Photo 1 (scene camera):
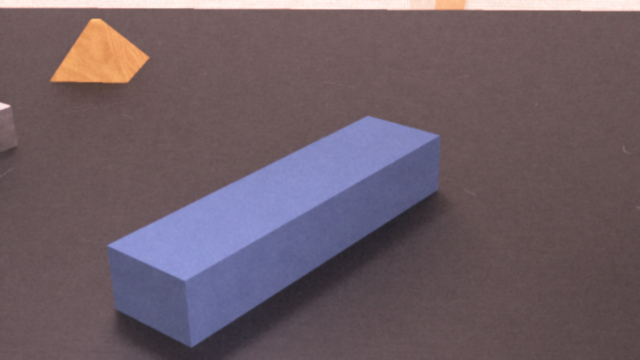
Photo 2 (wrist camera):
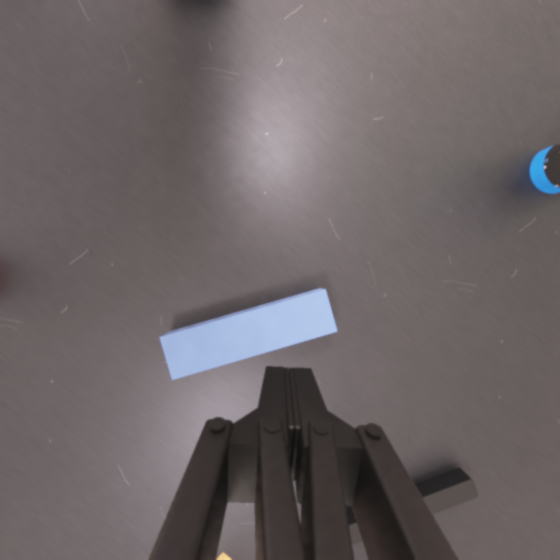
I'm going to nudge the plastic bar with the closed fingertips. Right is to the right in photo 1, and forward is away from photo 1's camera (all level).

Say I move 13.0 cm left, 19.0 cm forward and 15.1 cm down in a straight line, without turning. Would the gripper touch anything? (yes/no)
no
